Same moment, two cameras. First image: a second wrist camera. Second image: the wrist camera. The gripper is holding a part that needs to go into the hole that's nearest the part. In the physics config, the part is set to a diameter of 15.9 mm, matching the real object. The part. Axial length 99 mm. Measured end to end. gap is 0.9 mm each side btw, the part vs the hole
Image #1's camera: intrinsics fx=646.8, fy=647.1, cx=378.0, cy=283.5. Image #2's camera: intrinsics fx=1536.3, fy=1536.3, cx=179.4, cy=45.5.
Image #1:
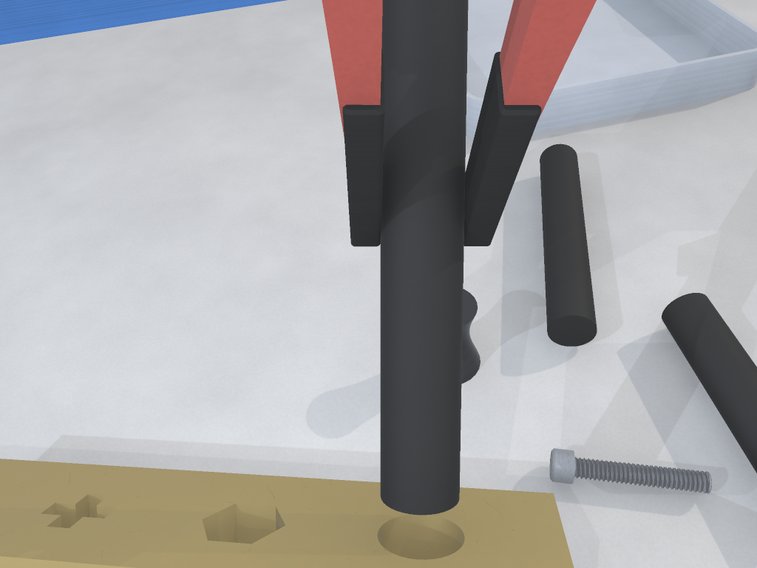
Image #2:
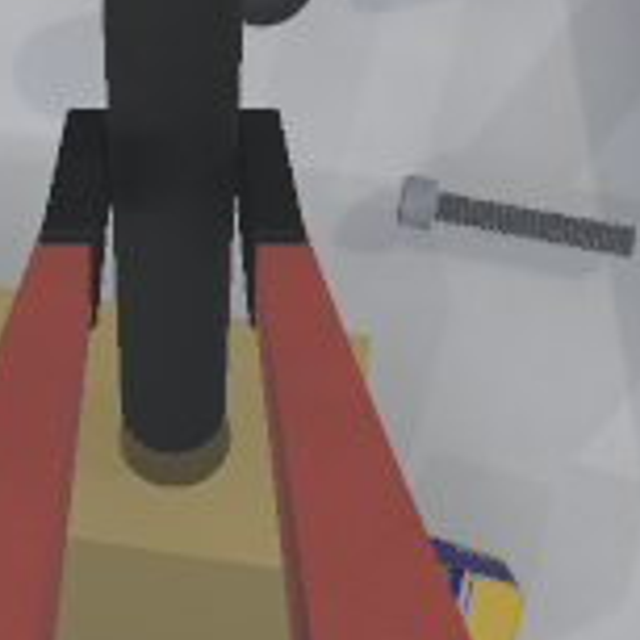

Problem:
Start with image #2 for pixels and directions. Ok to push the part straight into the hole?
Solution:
Yes. It's lined up and straight, so slide it straight in.

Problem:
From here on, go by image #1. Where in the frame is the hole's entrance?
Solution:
(420, 535)

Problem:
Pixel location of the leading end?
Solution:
(419, 495)

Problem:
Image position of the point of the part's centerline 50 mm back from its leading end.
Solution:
(422, 247)

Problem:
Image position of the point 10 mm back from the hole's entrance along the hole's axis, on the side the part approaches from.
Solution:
(421, 488)

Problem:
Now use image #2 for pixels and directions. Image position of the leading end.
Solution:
(173, 406)

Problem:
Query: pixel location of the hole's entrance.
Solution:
(174, 435)

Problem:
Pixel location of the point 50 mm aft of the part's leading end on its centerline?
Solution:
(173, 203)

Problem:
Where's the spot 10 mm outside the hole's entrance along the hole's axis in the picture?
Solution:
(174, 402)

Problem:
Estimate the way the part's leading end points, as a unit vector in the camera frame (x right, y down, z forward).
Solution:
[0.00, 0.69, 0.72]

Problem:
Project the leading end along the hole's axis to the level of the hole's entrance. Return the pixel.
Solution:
(173, 433)

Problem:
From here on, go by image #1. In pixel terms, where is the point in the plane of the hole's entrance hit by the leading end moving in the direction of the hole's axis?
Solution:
(419, 534)

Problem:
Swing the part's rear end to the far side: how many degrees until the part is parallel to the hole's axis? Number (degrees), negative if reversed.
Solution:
0
